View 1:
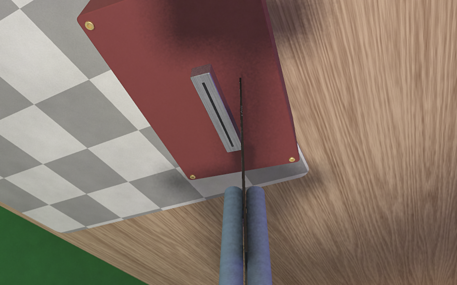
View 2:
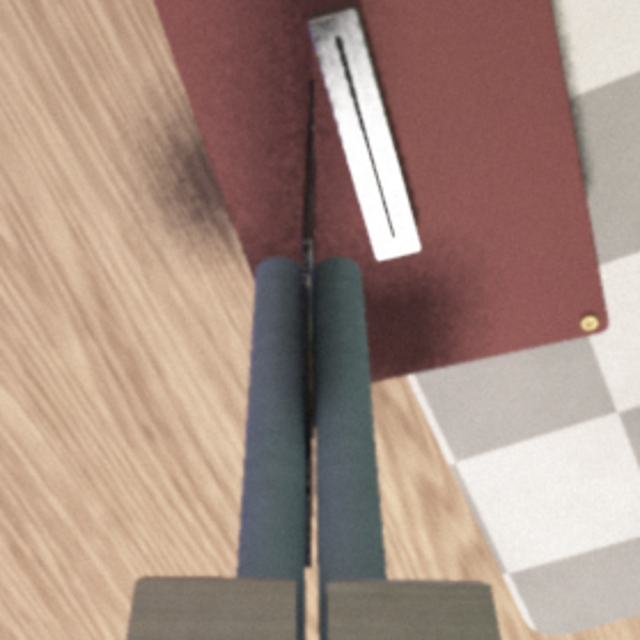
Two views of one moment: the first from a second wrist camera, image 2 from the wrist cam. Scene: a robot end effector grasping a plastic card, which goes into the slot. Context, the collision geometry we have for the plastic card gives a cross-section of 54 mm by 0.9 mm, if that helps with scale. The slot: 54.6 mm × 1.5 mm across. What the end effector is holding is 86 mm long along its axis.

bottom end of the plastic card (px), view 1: [241, 114]
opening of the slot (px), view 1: [219, 117]
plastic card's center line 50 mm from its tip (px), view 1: [243, 193]
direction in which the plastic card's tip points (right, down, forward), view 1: [0.00, -0.79, 0.61]
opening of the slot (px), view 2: [367, 142]
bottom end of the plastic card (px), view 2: [313, 189]
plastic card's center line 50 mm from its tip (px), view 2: [310, 288]
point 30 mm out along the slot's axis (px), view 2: [377, 197]
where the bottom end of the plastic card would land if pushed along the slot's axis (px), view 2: [312, 177]
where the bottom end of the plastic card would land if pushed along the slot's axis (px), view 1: [241, 106]

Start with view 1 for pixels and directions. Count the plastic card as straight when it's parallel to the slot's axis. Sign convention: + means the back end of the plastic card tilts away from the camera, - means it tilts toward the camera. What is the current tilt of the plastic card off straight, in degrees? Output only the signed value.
+5

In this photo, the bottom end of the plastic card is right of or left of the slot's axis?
right

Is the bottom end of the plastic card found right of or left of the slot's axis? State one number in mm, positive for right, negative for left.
12

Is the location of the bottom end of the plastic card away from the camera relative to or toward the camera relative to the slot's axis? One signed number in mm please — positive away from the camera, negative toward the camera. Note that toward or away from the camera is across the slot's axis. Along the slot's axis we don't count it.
-10

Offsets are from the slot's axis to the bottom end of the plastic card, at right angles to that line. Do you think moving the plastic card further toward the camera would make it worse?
Yes

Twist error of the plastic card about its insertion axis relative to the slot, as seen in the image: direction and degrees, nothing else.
clockwise 15°

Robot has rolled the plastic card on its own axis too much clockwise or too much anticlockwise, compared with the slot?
clockwise

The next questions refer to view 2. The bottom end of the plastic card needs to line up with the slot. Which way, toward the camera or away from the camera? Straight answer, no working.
toward

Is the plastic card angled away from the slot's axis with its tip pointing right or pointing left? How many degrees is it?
right, 1°
